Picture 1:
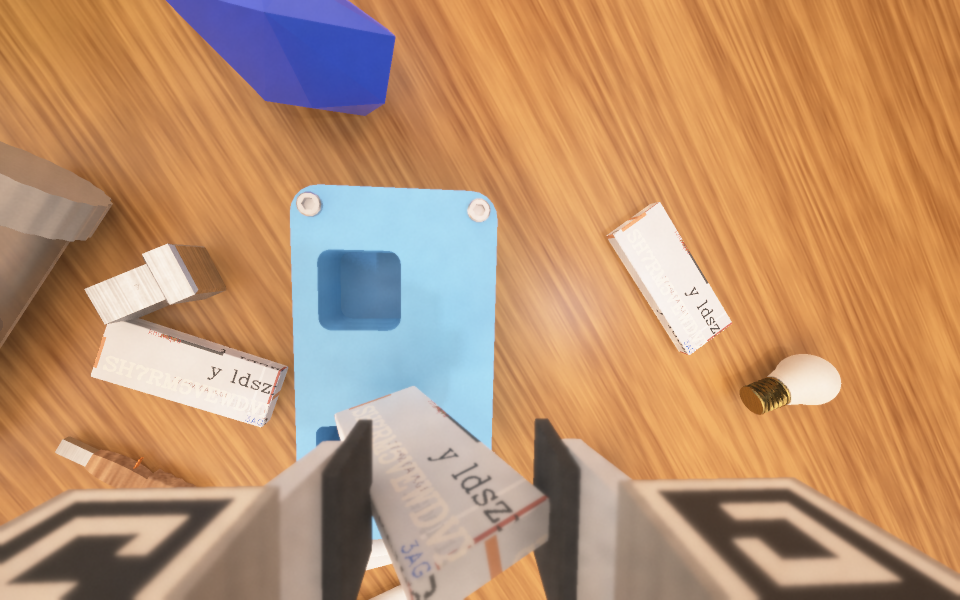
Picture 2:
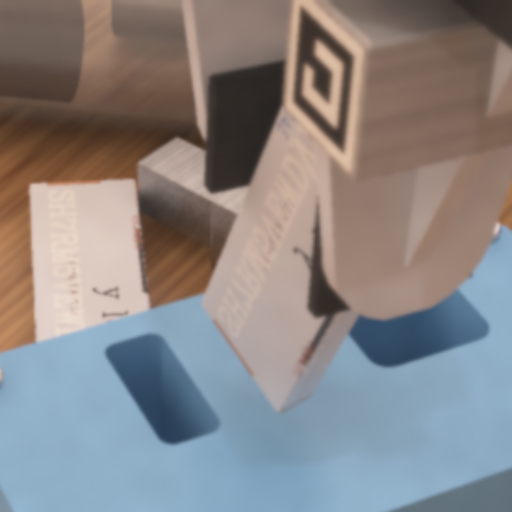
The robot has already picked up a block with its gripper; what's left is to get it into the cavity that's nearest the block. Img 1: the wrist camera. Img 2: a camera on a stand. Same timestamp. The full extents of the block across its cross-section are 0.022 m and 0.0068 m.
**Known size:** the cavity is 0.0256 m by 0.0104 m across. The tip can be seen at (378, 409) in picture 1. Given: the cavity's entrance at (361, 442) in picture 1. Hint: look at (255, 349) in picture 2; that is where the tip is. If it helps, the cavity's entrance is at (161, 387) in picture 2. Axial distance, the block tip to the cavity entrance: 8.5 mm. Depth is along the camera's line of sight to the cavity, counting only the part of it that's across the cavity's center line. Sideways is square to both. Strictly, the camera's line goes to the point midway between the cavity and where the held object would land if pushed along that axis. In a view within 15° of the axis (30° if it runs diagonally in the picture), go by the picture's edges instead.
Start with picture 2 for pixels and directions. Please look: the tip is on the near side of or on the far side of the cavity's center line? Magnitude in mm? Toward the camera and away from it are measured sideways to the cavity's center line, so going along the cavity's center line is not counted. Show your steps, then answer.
Picture 2: tip at (255, 349), cavity at (161, 387)
Picture 1: tip at (378, 409), cavity at (361, 442)
Let g be the gap along the axis, d the offset away from picture 2's camera, and s the offset to the right in picture 2
s ≈ 14.8 mm
In picture 2 it looks 5.8 mm out along the axis: 0.73 g + 0.68 d - 0.02 s = 5.8
In picture 1 it looks 0.7 mm across the axis (right is positive): -1.0 d + 0.04 s = 0.7
Solving: g = 8.5 mm, d = -0.1 mm
Final answer: near side, 0.1 mm
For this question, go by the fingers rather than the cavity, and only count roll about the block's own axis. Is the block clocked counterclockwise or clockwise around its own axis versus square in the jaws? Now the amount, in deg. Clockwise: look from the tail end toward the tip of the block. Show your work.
Across its tip, its midline runs from (216, 294) to (295, 405)
Square in the fingers, that would run from (228, 289) to (284, 410)
So it's rolled about 11° counterclockwise
Final answer: counterclockwise, 11 deg
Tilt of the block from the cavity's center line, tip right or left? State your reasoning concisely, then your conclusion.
Tip at (255, 349)
30 mm back along its center line: (302, 256)
If it were straight, that would be at (262, 194)
The difference has a component of 38.8 px right
At about 7.0 px/mm, that's 38.8 / 7.0 = 5.5 mm
Its tail end leans asin(5.5 / 30) = 11° that way, so its tip points left
Final answer: left
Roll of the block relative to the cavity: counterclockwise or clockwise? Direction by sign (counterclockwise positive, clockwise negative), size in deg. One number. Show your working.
Across its tip, its midline runs from (216, 294) to (295, 405)
Matched to the cavity, that would run from (228, 289) to (284, 410)
So it's rolled about 11° counterclockwise
Final answer: 11
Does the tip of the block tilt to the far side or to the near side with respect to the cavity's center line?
far side
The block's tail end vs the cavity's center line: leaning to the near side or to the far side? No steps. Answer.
near side
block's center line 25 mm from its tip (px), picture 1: (410, 451)
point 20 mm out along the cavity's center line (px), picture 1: (343, 482)
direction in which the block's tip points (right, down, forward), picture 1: [-0.50, -0.09, 0.86]
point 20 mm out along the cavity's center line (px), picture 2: (160, 290)
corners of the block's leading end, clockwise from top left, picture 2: (199, 303), (234, 285), (313, 395), (278, 415)
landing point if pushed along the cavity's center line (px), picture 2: (254, 389)
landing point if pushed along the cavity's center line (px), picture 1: (383, 398)
